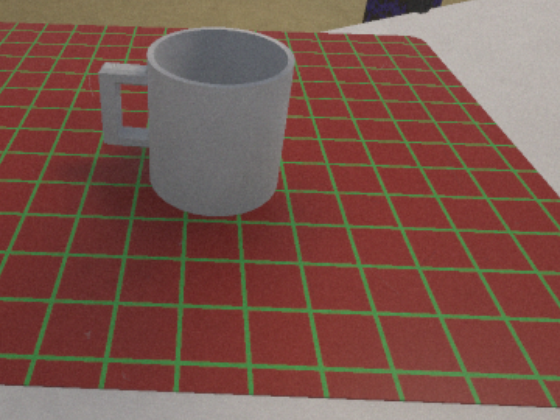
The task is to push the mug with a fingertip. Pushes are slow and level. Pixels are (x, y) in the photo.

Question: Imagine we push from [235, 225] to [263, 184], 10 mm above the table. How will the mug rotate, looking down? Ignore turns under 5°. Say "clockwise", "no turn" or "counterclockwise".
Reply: counterclockwise
